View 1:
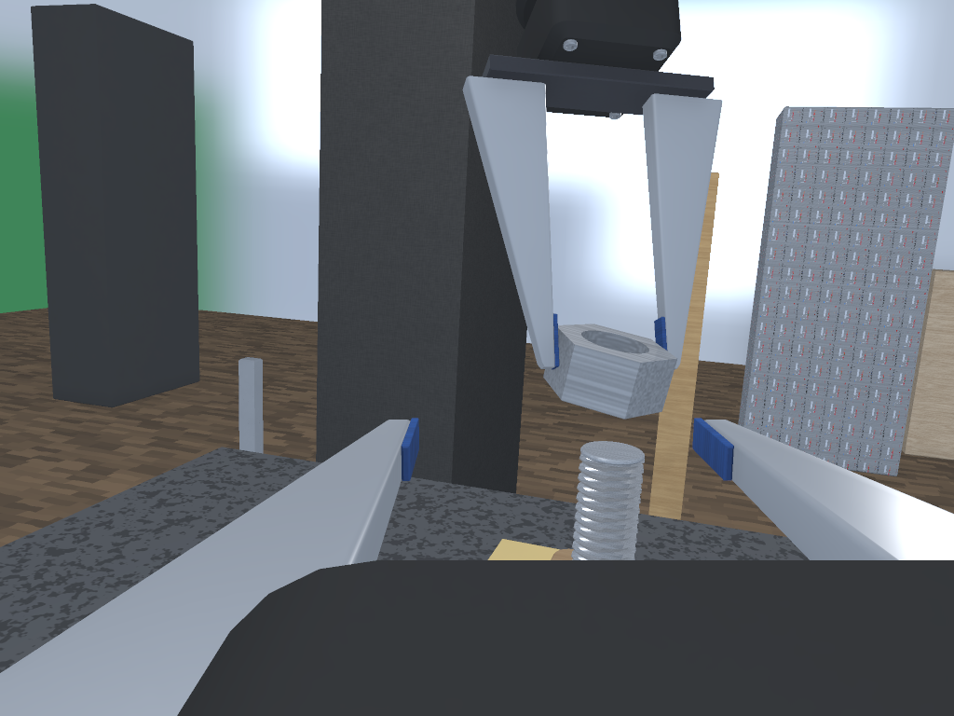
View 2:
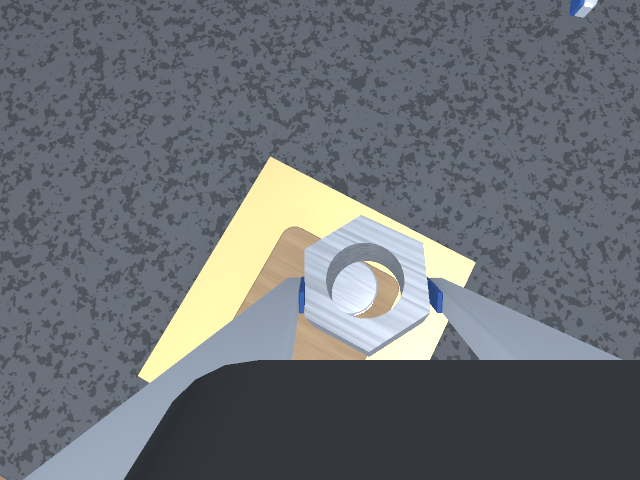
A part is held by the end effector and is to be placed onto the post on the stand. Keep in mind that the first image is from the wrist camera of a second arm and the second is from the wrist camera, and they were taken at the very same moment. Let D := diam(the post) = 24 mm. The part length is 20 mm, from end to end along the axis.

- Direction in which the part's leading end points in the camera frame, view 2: [0.12, 0.34, 0.93]
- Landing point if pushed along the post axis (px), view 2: (360, 297)
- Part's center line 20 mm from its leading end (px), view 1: (614, 342)
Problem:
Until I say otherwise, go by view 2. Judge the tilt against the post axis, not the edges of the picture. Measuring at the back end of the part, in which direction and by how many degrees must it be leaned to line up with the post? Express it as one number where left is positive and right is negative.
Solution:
-7°
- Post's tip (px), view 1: (612, 450)
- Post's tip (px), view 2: (349, 286)
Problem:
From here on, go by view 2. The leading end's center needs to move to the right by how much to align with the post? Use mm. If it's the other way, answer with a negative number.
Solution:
-4
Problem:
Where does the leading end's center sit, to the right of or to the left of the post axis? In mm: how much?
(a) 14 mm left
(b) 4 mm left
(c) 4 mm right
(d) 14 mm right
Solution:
c
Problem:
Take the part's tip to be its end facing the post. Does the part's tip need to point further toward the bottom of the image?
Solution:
No
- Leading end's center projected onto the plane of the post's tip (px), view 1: (596, 446)
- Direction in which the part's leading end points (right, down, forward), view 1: [-0.19, 0.94, 0.29]
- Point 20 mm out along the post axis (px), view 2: (353, 280)
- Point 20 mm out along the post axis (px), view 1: (617, 396)
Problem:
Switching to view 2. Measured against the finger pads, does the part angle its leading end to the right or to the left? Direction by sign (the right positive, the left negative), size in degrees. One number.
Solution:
7
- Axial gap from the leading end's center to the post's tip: 20 mm
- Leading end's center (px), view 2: (365, 293)
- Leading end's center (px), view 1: (601, 394)
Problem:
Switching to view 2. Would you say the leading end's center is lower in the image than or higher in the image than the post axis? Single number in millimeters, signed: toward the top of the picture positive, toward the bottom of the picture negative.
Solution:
-5
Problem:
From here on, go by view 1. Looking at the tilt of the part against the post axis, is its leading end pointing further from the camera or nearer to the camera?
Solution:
Further
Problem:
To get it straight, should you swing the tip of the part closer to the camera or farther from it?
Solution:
closer
